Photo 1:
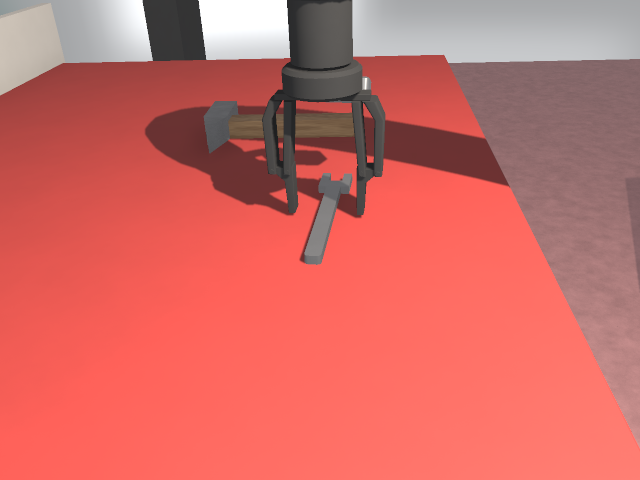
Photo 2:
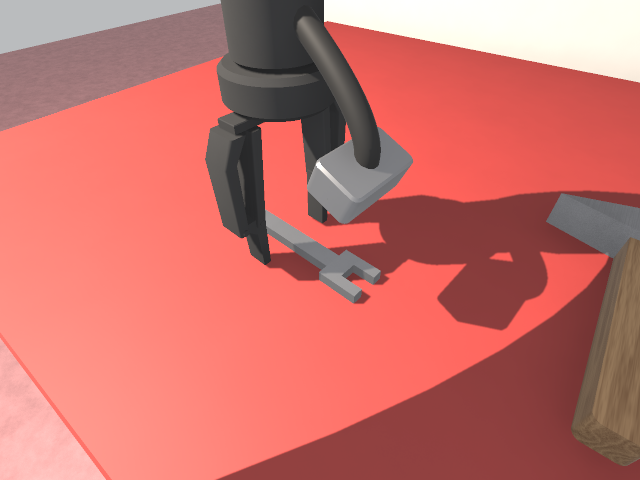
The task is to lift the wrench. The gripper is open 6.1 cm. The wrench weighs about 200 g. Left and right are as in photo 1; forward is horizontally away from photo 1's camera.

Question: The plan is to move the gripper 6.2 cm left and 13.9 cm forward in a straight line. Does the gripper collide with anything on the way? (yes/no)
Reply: yes
